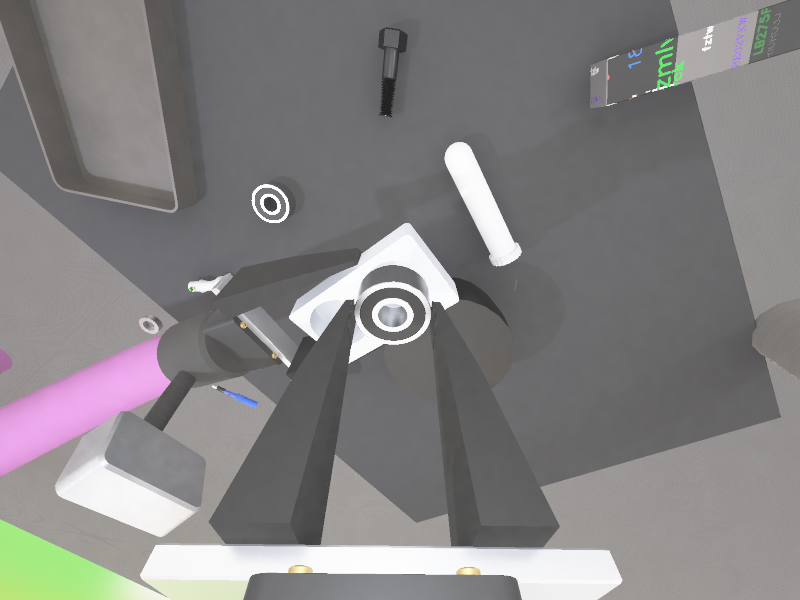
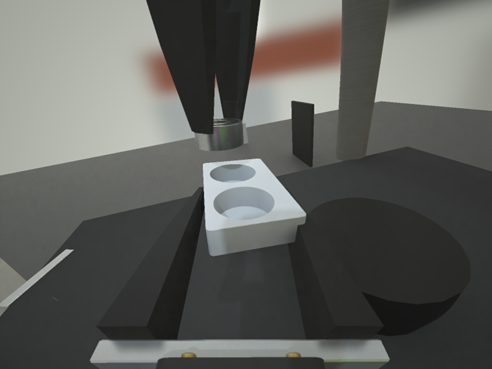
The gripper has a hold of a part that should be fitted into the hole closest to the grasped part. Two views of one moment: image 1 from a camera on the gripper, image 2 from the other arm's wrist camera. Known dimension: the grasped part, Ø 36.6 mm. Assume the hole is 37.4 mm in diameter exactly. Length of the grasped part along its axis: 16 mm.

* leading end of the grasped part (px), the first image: (393, 296)
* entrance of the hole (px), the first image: (394, 288)
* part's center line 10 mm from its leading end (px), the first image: (393, 307)
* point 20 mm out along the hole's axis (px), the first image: (394, 309)
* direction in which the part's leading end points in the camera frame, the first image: [0.01, -0.55, 0.84]
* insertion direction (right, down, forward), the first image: [0.00, -0.57, 0.82]
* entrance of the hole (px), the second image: (232, 172)
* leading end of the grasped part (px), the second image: (220, 143)
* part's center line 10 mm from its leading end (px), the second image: (218, 130)
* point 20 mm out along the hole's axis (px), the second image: (231, 148)
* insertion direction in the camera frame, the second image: [0.01, 0.89, 0.46]
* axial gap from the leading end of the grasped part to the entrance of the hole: 22.7 mm
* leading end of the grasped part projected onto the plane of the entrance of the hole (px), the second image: (222, 170)
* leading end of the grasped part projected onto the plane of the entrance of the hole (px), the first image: (394, 274)
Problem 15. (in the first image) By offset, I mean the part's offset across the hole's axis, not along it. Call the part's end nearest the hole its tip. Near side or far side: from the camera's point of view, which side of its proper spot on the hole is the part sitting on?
Near side
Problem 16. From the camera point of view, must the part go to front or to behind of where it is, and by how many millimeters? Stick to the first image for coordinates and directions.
To behind, 9.8 mm
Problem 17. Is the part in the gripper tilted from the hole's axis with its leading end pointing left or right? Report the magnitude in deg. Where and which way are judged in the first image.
1° right
